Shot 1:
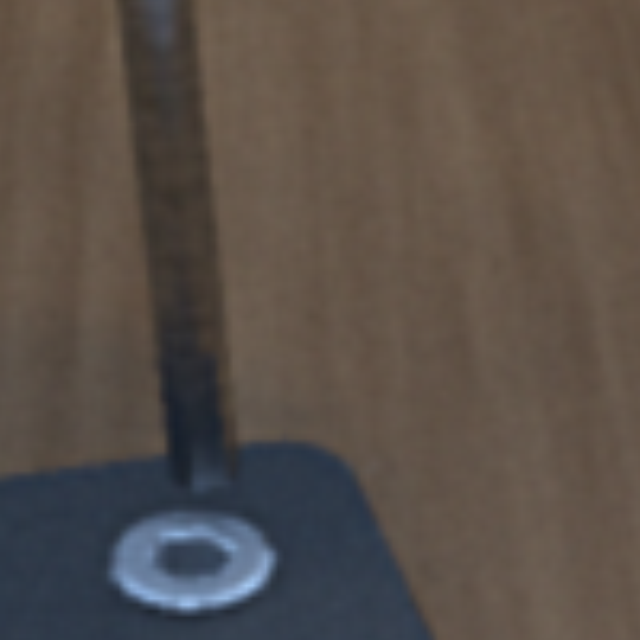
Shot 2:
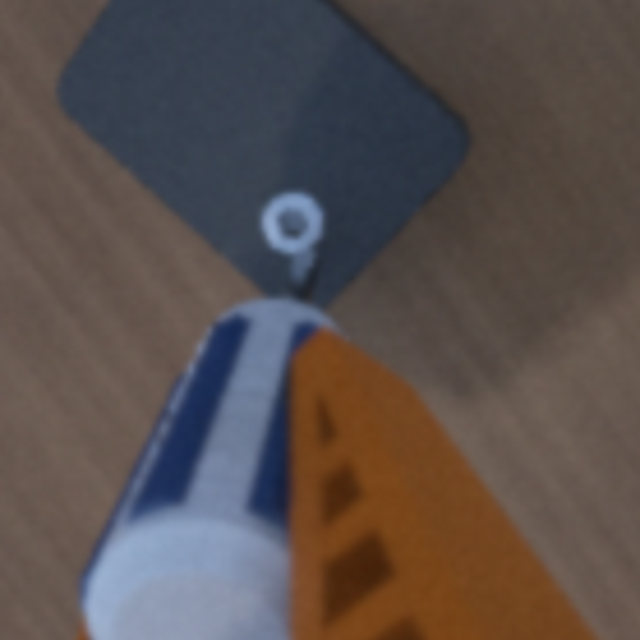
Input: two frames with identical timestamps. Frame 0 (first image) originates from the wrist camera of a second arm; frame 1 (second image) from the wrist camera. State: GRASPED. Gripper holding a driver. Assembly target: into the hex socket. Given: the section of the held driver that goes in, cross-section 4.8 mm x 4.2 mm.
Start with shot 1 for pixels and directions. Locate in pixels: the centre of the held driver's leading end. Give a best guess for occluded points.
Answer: x=205, y=477
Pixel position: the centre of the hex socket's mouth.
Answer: x=191, y=554
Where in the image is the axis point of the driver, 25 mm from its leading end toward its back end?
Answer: x=168, y=122
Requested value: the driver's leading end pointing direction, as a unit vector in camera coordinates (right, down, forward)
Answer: [0.09, 0.86, 0.50]
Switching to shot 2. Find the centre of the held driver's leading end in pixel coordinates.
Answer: x=306, y=260
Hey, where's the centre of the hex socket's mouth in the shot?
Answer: x=291, y=224
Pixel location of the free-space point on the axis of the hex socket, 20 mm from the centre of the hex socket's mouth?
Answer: x=261, y=252
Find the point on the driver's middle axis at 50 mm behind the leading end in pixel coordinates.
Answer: x=273, y=379
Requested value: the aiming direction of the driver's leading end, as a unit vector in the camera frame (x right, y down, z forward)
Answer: [0.18, -0.42, 0.89]
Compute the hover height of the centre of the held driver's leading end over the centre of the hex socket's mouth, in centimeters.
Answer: 0.17 cm
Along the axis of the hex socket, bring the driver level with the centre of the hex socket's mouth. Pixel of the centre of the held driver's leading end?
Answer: x=308, y=257
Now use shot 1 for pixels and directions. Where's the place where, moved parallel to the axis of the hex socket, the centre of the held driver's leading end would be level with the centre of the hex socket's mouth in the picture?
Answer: x=206, y=499
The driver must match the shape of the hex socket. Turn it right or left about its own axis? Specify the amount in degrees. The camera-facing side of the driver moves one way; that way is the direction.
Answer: Hard to tell from this view: somewhere between 12 deg left and 23 deg right. A closer look or another angle would help.
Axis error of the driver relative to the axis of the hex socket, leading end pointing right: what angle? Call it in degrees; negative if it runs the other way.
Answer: 4
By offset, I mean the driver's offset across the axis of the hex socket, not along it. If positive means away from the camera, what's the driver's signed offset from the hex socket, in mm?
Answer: +6.3 mm
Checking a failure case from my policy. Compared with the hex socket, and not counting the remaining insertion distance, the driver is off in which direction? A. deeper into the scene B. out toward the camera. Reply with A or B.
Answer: A
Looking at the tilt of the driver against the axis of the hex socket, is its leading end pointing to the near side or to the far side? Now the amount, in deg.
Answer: near side, 7 deg
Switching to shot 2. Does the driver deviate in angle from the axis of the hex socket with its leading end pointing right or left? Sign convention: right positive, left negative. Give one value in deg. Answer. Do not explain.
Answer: -8
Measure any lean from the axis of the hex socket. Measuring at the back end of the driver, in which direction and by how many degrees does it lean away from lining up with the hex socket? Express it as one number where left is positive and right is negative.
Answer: -8°
